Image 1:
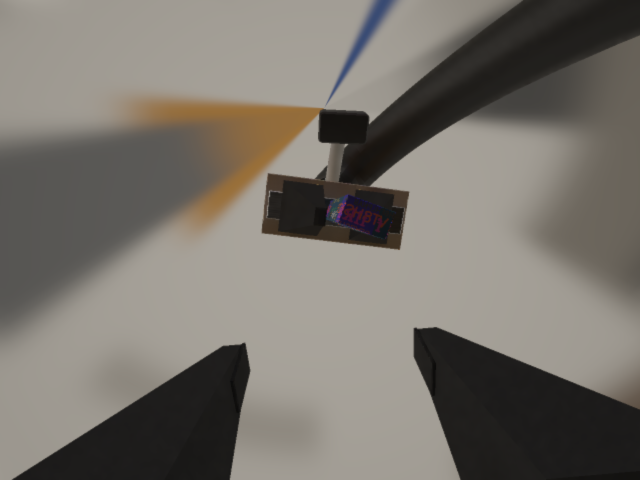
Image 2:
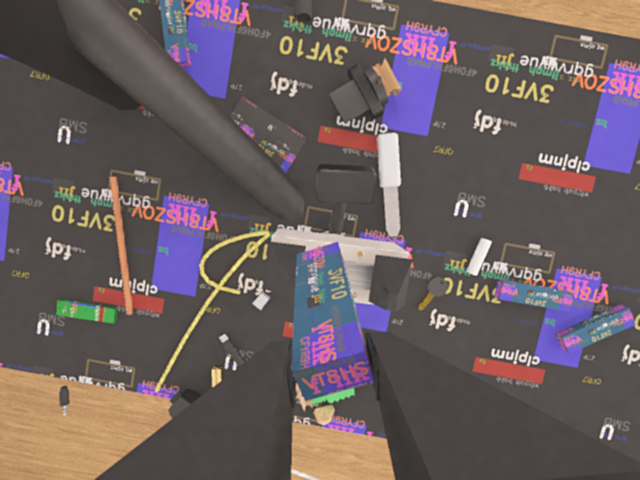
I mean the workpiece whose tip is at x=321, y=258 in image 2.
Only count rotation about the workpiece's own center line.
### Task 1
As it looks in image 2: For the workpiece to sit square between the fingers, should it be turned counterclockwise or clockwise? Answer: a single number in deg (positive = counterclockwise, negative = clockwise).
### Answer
-13
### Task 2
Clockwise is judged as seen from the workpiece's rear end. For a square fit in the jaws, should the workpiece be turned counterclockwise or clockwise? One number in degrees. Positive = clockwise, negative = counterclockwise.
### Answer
13
